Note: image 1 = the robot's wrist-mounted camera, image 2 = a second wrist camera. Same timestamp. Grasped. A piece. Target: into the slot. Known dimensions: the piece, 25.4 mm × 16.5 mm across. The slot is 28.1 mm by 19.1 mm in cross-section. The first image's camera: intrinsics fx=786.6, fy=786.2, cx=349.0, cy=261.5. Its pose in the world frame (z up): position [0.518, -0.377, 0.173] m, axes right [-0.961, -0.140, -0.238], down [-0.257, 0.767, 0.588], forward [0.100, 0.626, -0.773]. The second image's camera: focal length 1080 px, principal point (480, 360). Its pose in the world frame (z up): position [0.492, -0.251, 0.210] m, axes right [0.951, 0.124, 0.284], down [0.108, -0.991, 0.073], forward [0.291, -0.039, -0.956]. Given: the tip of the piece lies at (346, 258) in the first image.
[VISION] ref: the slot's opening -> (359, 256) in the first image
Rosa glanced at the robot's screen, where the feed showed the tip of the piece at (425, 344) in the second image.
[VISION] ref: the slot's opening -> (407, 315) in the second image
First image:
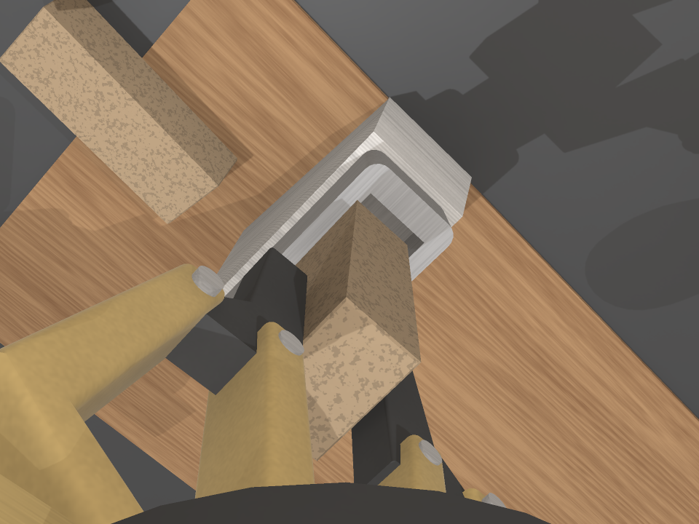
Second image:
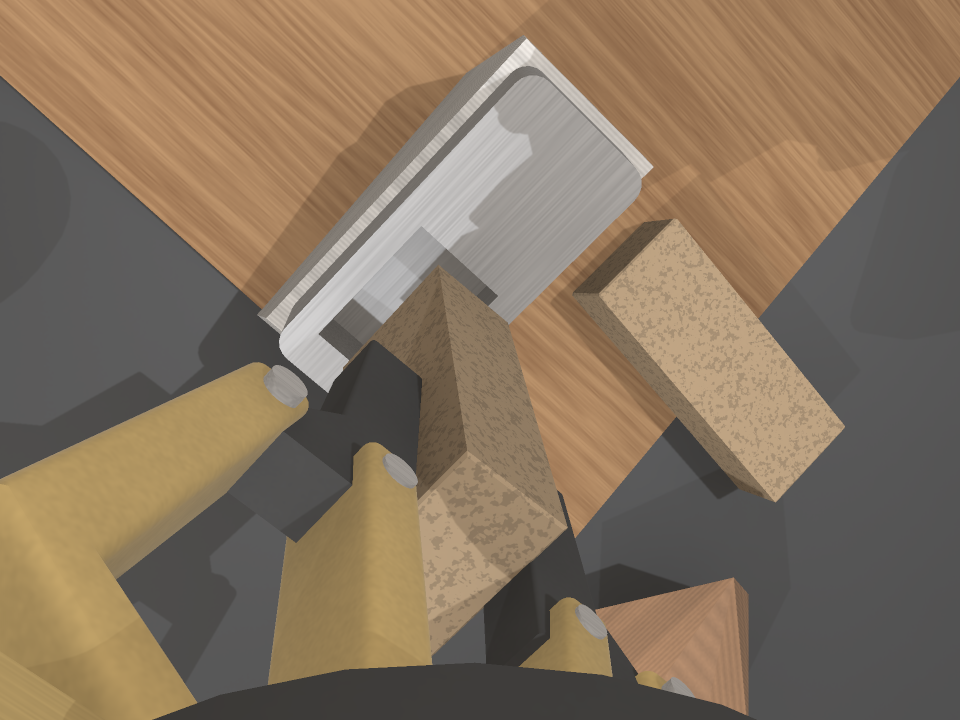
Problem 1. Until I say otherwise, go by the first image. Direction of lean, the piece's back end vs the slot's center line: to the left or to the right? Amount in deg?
3° left

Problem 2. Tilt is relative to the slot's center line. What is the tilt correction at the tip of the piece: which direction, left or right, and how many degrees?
Left, 3°

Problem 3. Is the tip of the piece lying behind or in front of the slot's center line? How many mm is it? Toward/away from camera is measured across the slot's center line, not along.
2.8 mm in front

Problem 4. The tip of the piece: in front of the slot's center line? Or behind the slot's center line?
In front

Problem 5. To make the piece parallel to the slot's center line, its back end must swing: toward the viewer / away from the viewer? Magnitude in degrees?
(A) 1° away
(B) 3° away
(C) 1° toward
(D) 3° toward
B

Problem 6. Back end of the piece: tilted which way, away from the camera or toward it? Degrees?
Toward the camera, 3°

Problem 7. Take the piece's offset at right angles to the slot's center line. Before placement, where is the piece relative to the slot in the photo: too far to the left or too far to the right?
It's too far to the left.

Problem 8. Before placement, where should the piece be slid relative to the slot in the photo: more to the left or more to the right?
It should be slid more to the right.
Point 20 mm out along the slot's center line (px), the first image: (362, 286)
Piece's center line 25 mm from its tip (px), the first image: (342, 294)
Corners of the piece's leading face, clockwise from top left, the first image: (357, 201), (404, 244), (336, 313), (290, 272)
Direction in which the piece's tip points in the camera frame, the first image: [0.04, -0.31, 0.95]
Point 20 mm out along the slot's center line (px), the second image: (403, 353)
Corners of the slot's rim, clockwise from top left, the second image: (421, 225), (498, 296), (395, 399), (318, 334)
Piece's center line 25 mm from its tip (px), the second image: (431, 406)
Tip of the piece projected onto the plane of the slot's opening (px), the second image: (426, 328)
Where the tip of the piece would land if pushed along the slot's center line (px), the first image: (346, 247)

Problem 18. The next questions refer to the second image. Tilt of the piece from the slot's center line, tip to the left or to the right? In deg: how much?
4° left

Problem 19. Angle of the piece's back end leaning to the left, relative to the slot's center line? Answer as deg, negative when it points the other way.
-4
